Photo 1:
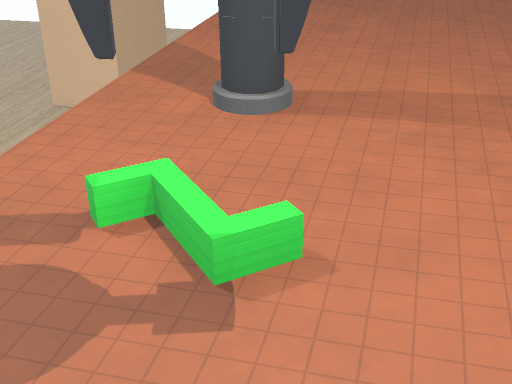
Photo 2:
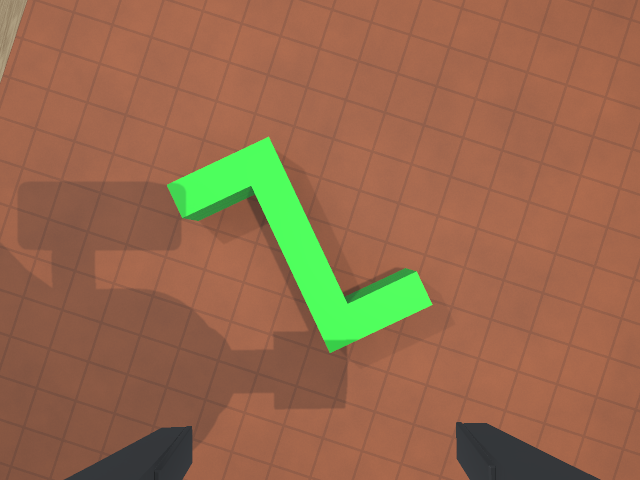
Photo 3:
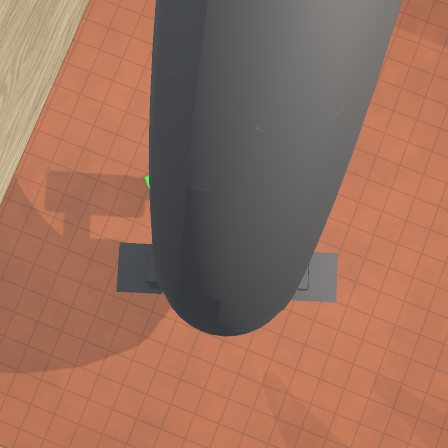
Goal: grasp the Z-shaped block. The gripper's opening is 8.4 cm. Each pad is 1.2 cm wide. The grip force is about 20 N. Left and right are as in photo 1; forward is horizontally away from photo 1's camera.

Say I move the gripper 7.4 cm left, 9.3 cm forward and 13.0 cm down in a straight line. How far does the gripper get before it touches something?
About 15.5 cm
